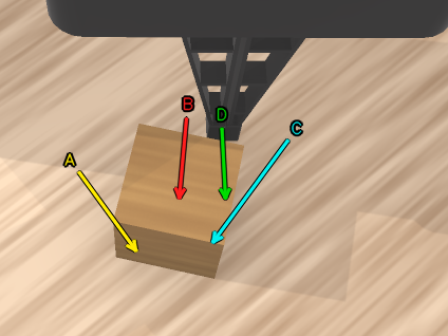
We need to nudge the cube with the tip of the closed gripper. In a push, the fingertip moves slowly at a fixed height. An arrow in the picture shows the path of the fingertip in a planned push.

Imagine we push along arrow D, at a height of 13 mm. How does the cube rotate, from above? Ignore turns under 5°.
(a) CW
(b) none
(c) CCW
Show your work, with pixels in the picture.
The push goes from (221, 128) to (225, 197).
In the picture, it goes mostly down.
The center of mass is at (177, 203). Projected to the push's height, it's at (176, 211).
The push's line passes right of the center of mass.
Pushing down, right of the center of mass, turns it clockwise.
Answer: a
